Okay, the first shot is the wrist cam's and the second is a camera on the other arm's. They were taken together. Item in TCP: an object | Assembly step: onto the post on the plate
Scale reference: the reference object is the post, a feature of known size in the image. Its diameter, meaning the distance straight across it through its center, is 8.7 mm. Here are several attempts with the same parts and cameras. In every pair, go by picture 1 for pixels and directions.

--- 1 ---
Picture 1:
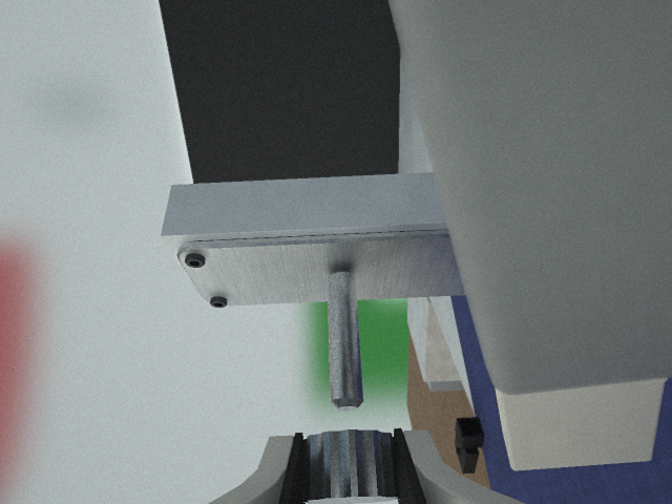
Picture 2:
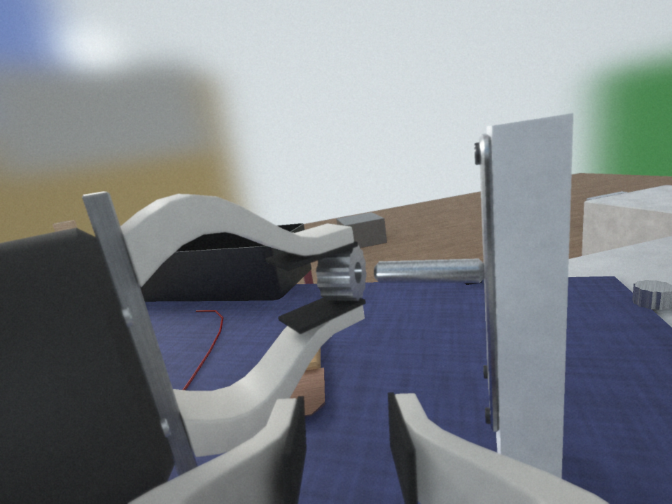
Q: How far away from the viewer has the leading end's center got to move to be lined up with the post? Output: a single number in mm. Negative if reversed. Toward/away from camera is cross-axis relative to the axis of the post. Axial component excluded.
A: -0.1
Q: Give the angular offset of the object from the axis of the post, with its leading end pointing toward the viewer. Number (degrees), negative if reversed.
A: 0.0

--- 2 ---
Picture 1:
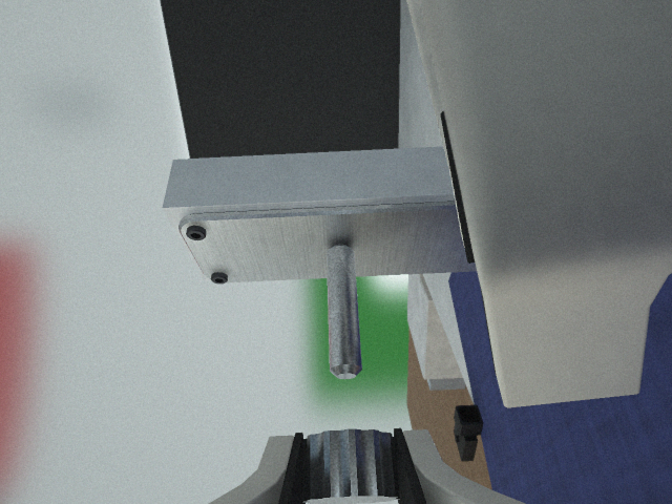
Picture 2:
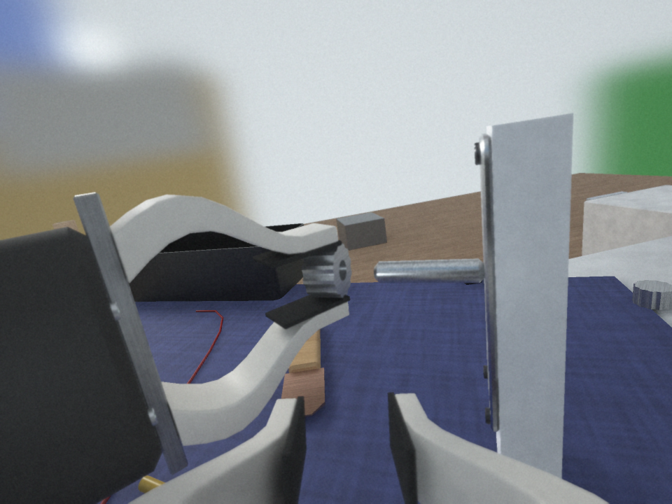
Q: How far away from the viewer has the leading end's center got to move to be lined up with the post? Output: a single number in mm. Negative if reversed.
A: -2.8
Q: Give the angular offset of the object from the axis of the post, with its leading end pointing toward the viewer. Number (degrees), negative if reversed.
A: -0.4

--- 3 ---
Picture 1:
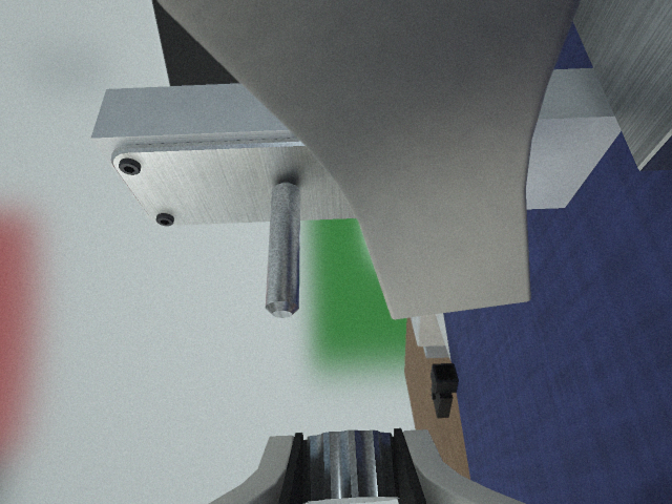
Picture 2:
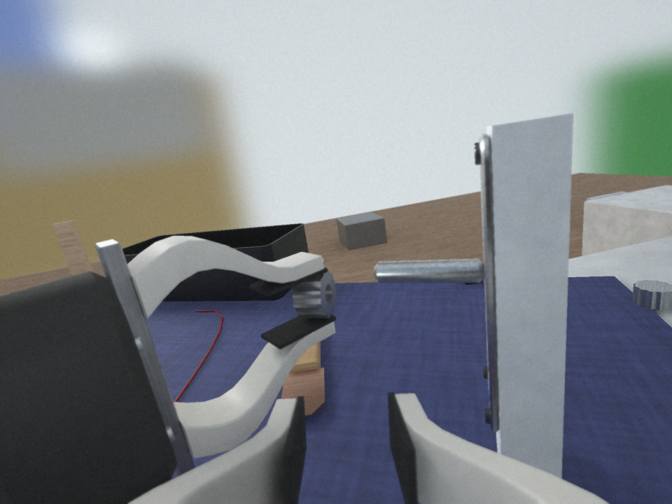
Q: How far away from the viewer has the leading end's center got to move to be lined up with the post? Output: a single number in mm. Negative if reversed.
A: -12.9
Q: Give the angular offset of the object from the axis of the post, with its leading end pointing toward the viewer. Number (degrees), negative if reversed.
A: -3.3

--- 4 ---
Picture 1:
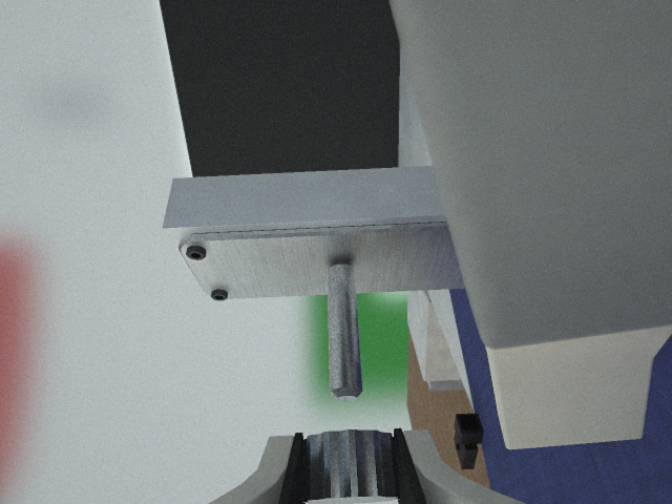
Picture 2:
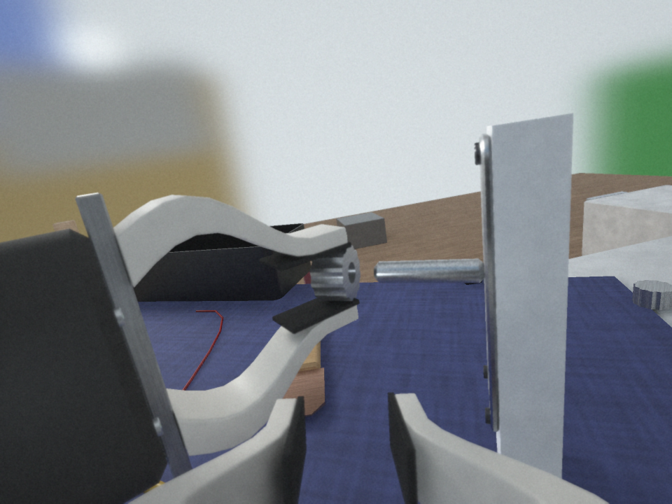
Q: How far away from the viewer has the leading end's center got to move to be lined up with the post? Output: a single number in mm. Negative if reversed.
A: 0.0
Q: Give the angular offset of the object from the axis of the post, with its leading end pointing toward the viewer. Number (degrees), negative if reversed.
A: 0.0

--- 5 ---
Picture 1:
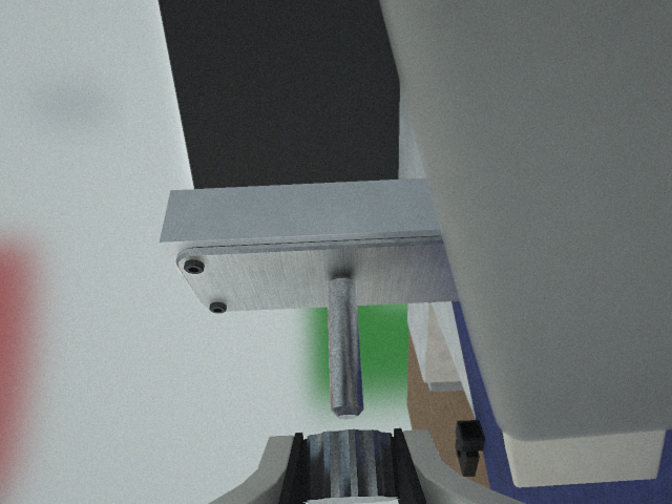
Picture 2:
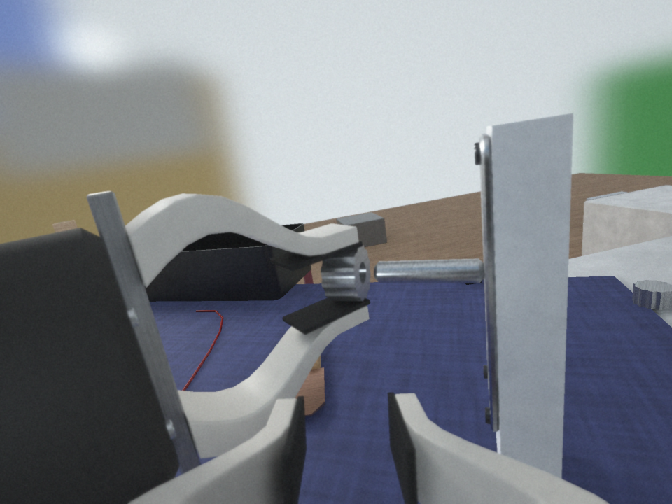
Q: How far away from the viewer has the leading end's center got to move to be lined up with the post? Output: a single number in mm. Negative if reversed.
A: 0.0
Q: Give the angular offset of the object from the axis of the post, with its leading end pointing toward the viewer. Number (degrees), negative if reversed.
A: -0.1
